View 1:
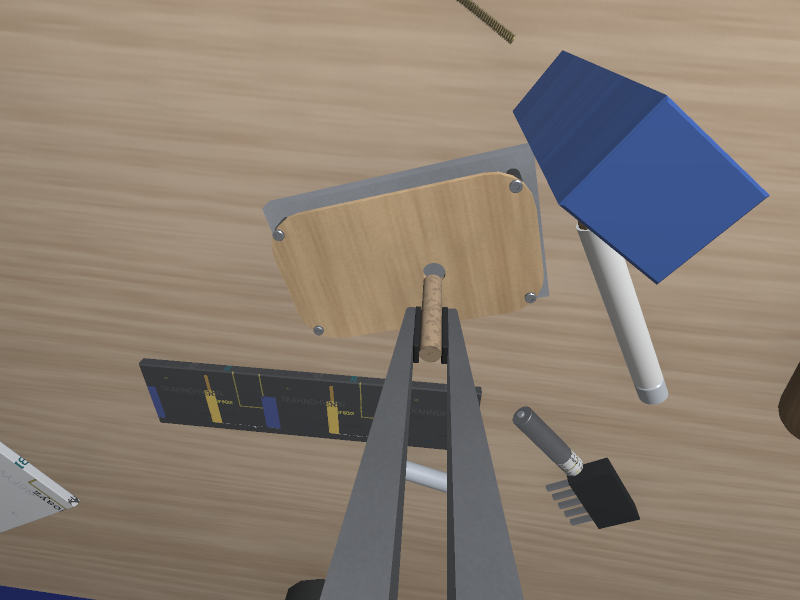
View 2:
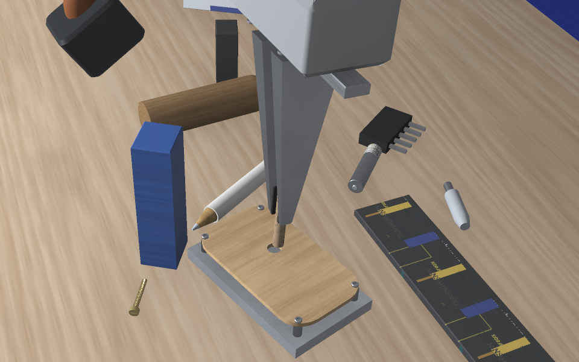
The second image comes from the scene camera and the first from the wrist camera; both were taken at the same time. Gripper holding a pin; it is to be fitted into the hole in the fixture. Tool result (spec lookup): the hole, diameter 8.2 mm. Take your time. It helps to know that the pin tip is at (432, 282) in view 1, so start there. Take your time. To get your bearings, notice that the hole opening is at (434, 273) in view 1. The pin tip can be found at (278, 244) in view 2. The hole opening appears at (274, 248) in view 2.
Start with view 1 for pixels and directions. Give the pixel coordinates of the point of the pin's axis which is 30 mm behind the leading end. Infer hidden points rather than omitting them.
(430, 337)

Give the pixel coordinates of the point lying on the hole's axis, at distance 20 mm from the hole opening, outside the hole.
(431, 303)

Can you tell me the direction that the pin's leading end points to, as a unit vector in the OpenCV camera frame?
[0.07, -0.59, 0.80]

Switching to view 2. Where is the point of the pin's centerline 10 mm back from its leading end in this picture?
(279, 230)

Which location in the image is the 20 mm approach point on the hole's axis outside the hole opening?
(275, 222)

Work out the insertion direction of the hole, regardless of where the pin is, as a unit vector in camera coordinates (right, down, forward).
[-0.04, 0.78, 0.63]

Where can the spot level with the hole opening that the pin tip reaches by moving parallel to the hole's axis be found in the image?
(278, 247)

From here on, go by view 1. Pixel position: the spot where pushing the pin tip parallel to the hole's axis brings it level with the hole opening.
(432, 278)

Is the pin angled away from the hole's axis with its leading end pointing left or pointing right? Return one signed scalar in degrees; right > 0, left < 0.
-2

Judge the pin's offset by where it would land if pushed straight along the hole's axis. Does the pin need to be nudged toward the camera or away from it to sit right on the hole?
Toward it

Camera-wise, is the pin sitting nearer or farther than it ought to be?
farther

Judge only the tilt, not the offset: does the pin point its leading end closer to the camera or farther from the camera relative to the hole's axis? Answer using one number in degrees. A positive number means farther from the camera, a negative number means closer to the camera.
-4

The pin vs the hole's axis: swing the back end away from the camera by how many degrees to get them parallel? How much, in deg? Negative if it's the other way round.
-4
